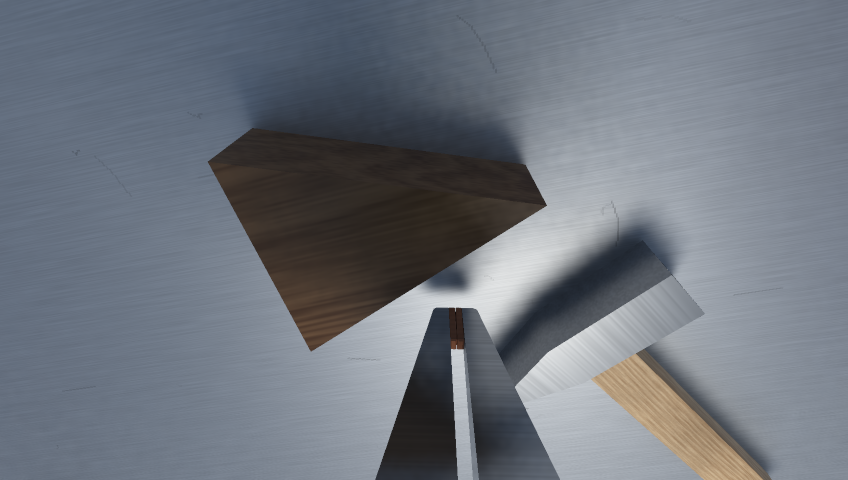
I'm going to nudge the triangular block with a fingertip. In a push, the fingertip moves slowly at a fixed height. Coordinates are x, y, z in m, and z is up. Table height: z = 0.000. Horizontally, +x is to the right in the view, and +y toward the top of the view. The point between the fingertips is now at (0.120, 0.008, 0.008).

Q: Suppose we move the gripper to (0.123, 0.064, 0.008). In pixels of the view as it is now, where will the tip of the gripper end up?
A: (469, 169)

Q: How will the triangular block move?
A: It slides, and turns counterclockwise by about 30° (seen from above).

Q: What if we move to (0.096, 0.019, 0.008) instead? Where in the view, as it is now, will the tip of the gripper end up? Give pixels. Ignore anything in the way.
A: (388, 286)

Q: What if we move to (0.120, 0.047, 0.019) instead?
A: (460, 235)

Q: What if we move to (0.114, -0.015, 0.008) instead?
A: (438, 356)
